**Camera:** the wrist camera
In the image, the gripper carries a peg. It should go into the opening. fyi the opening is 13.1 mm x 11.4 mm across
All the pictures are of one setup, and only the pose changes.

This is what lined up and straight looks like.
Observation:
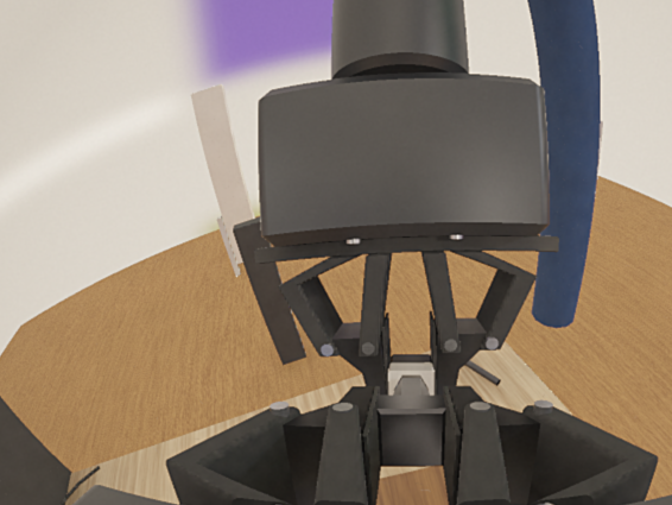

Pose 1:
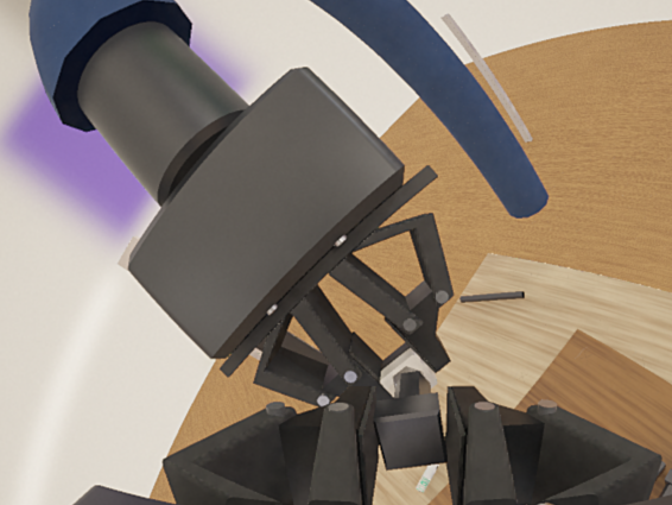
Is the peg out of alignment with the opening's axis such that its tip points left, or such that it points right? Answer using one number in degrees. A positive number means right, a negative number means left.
+4

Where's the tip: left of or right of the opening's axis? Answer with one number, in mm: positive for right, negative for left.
+1.2

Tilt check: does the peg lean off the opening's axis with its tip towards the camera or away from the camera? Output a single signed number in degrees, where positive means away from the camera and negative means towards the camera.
-3
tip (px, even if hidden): (412, 384)
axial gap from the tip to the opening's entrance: 5.1 mm

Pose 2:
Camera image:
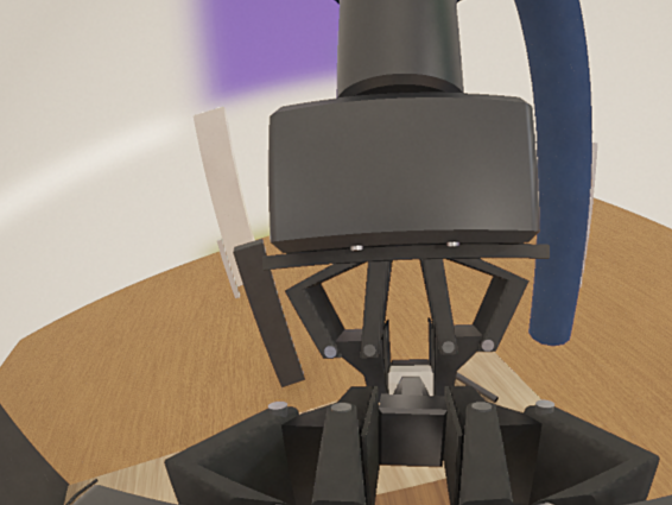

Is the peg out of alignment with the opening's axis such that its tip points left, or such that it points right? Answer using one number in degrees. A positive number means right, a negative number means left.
0

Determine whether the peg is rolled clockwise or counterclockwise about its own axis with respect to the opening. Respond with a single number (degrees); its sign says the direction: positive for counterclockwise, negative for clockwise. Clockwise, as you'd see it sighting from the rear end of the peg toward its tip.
-3

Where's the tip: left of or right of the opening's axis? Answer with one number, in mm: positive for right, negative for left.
+0.2

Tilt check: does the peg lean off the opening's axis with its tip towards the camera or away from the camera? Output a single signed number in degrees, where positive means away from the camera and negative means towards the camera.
-4
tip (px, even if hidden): (411, 391)
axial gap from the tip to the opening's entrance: 6.8 mm

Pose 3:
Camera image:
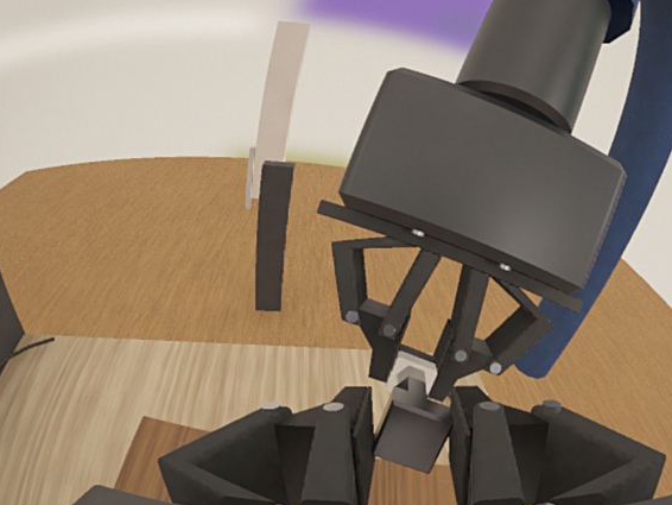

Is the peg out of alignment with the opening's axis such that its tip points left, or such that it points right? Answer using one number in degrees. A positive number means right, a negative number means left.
0

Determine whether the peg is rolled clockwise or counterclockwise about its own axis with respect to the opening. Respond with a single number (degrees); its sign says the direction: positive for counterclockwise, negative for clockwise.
0

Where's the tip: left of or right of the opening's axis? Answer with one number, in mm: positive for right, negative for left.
0.0

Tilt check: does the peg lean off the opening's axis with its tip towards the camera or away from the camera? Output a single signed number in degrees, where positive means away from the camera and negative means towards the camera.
0
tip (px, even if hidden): (411, 391)
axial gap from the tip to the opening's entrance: 11.8 mm

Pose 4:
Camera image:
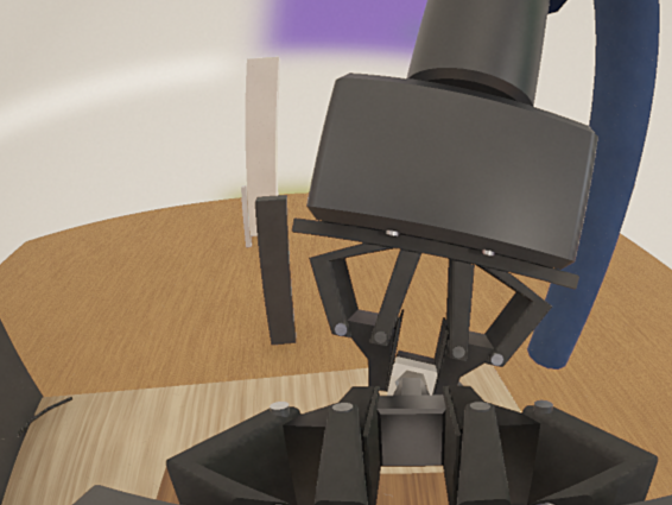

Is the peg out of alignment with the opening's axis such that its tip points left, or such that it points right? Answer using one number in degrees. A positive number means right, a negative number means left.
-1

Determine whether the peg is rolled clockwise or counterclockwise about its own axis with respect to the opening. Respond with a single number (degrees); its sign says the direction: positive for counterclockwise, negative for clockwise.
+13

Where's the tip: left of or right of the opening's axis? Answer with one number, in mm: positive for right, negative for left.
0.0

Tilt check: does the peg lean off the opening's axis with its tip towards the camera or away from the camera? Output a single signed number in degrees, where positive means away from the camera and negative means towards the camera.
-2
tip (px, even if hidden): (411, 391)
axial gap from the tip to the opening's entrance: 6.3 mm

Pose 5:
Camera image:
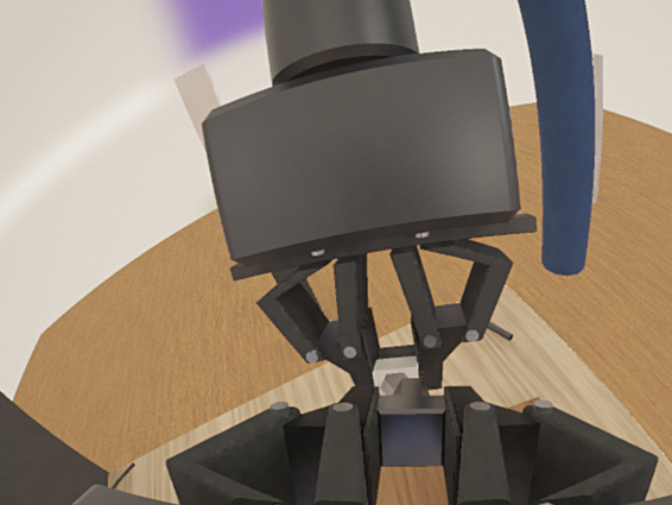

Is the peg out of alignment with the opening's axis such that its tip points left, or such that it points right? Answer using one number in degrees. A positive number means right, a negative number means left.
-1

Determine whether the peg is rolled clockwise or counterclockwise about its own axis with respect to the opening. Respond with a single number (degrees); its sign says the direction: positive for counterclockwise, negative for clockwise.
-6

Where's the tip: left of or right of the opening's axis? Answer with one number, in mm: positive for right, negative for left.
+5.4

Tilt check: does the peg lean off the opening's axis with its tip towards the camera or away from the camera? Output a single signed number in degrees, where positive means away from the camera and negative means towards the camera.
+8
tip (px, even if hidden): (411, 391)
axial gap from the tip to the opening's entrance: 5.0 mm

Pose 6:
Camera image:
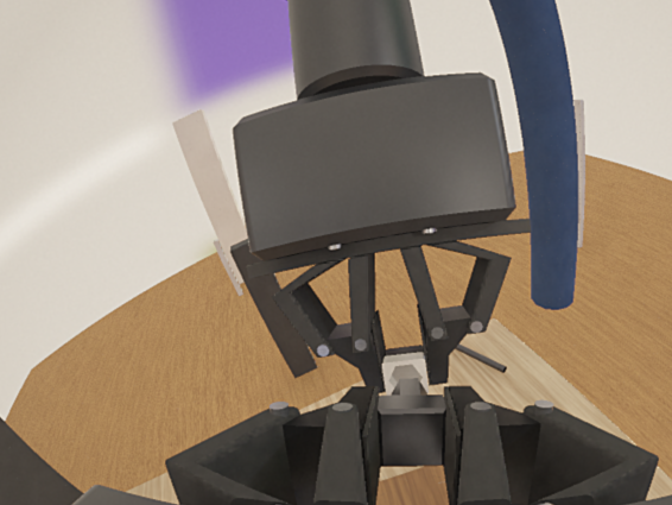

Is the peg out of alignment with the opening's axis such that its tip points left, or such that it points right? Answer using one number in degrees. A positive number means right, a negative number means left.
-1

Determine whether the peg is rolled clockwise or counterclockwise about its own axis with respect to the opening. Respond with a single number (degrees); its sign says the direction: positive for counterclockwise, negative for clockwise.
-7

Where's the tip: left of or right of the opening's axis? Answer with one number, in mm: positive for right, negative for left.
+1.5

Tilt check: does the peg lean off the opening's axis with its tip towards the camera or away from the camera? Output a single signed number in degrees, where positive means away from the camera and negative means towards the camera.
0
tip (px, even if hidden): (409, 392)
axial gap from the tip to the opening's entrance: 10.4 mm

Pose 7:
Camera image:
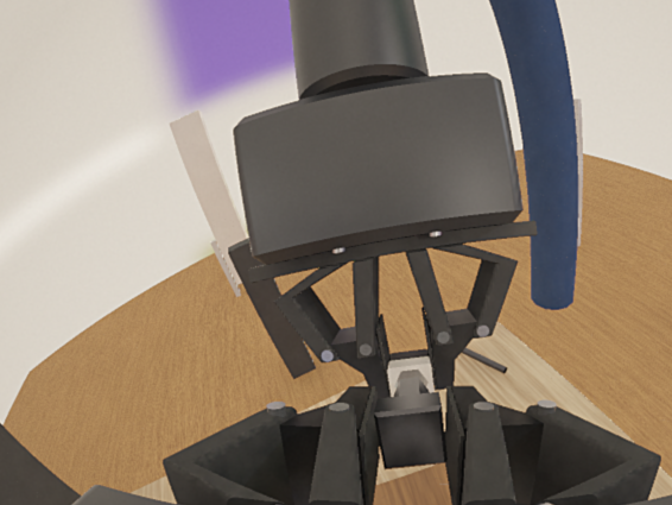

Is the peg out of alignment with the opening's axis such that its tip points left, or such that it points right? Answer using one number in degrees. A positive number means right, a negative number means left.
0

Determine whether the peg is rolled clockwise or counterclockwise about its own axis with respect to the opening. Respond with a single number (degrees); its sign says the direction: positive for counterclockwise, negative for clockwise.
0

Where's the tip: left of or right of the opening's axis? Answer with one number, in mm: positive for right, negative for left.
-0.1

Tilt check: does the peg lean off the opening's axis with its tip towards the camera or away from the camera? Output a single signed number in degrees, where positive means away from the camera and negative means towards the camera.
0
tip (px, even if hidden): (411, 391)
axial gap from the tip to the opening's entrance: 8.0 mm
